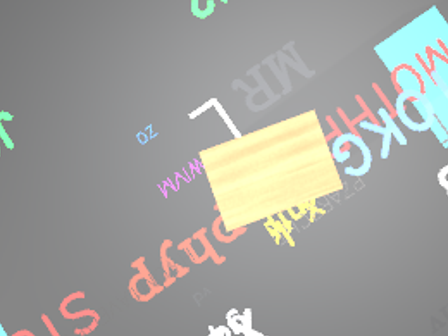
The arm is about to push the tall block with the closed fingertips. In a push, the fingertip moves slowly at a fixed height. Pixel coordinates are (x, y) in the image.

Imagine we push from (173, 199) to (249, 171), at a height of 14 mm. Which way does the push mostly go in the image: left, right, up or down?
right

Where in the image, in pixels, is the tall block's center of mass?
(270, 165)

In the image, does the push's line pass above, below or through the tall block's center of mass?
Through it

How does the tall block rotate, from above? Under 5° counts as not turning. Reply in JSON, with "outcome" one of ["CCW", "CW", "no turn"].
{"outcome": "no turn"}
